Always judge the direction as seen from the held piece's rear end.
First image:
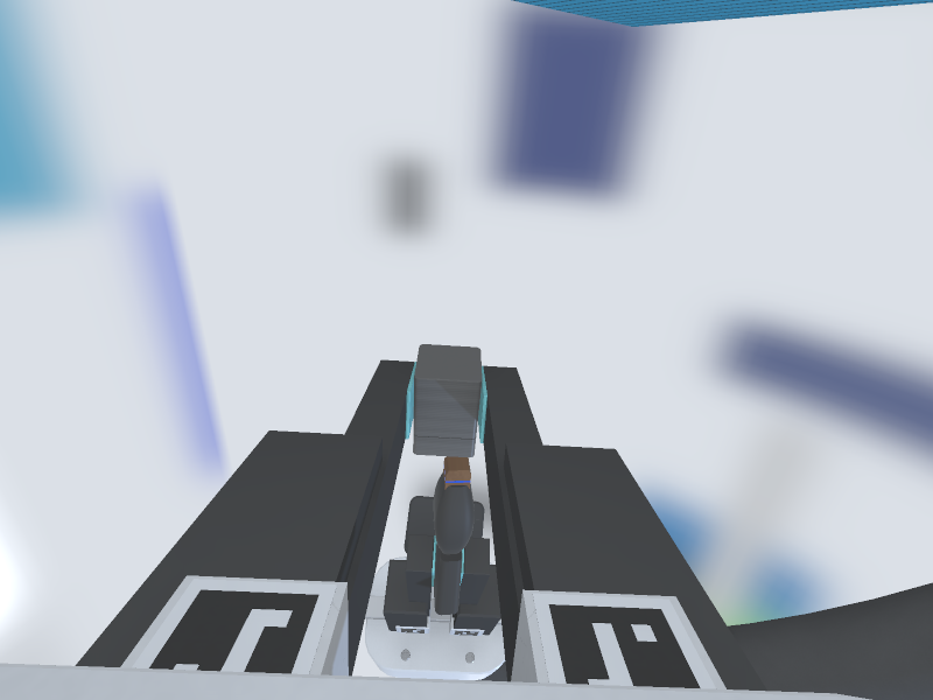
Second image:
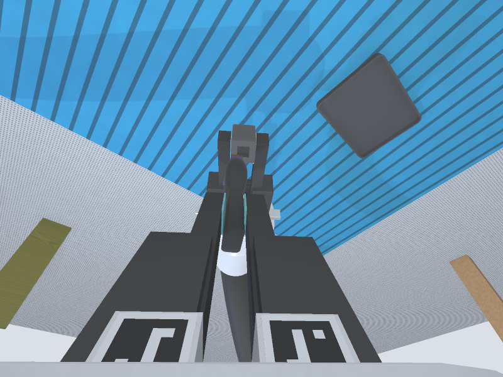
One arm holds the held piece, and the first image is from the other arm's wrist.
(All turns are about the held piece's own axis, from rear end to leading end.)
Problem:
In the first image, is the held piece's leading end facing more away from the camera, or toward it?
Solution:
Toward
